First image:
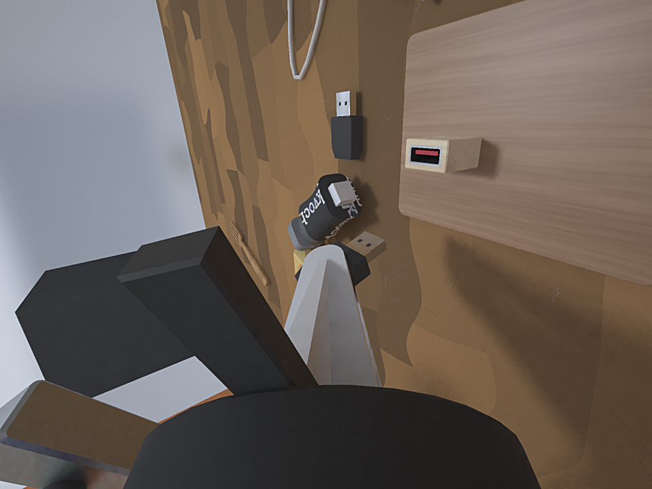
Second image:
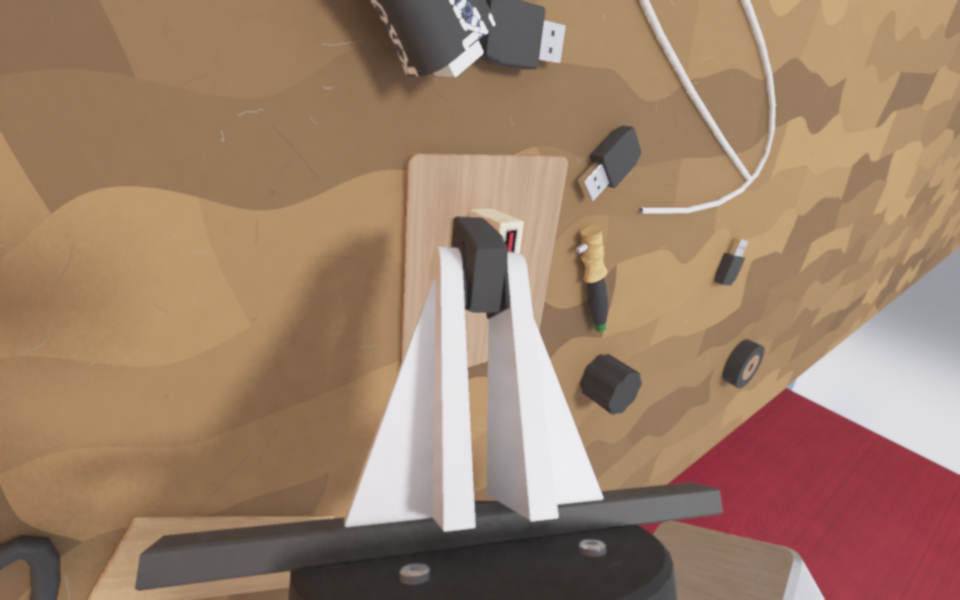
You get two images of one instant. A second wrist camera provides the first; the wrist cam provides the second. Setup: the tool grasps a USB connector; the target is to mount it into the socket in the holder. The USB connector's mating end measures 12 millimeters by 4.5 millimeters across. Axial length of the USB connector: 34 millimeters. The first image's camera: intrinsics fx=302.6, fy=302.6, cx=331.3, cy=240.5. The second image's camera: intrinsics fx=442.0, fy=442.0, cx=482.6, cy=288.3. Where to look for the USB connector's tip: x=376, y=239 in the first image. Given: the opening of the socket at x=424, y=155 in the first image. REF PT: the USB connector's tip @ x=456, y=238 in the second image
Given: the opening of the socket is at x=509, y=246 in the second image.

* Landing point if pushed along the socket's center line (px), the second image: x=434, y=226
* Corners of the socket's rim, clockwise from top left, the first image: x=411, y=147, x=440, y=148, x=438, y=164, x=410, y=161
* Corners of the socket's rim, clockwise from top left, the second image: x=506, y=230, x=517, y=229, x=512, y=262, x=502, y=264
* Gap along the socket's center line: 12.6 mm
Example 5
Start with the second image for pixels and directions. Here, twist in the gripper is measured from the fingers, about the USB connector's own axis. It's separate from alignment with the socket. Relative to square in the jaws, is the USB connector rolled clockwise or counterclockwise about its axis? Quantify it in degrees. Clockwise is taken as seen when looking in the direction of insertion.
Counterclockwise, 3°
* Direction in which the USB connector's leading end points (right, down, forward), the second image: [-0.26, -0.38, 0.88]
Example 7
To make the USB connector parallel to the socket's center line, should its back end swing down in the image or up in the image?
Up
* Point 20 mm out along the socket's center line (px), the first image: x=382, y=161
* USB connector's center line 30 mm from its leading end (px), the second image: x=483, y=275
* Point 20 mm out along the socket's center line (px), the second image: x=547, y=265
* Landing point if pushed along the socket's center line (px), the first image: x=398, y=232
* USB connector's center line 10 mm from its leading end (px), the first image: x=357, y=253
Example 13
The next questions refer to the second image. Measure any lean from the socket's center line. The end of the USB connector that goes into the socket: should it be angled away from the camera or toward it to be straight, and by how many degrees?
Toward the camera, 19°
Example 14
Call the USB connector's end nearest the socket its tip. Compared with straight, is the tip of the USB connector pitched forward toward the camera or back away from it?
The tip is pitched back away from the camera.
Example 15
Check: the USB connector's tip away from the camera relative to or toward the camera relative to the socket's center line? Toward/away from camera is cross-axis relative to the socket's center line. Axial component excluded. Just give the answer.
Toward
